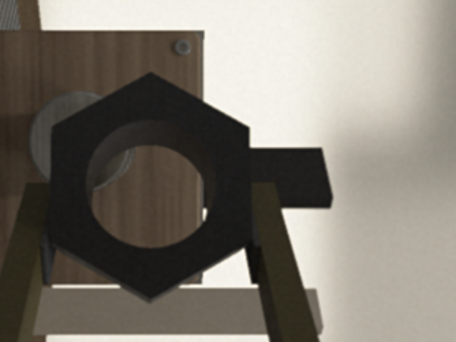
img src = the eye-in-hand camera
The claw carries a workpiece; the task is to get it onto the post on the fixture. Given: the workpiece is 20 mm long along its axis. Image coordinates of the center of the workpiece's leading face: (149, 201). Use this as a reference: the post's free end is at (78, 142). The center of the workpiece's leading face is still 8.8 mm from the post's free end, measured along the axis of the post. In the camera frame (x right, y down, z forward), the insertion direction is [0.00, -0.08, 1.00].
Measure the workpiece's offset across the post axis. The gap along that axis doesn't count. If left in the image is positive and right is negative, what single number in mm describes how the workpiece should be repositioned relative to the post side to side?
+16.0 mm
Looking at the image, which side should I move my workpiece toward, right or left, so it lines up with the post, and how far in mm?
Left, 16.0 mm
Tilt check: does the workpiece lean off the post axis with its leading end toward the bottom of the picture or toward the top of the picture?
down
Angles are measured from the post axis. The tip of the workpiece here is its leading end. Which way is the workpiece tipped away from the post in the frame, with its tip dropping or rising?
dropping
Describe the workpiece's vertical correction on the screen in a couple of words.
Move it up
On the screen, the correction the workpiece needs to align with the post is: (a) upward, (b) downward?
(a) upward
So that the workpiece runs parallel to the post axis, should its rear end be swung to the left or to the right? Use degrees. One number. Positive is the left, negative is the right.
0.7
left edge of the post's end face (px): (30, 142)
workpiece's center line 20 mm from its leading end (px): (150, 183)
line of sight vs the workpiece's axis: 9.9°
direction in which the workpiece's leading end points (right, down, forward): [-0.01, 0.14, 0.99]
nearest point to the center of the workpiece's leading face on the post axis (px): (75, 141)
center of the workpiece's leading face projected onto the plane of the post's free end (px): (149, 199)
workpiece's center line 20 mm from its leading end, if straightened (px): (149, 207)
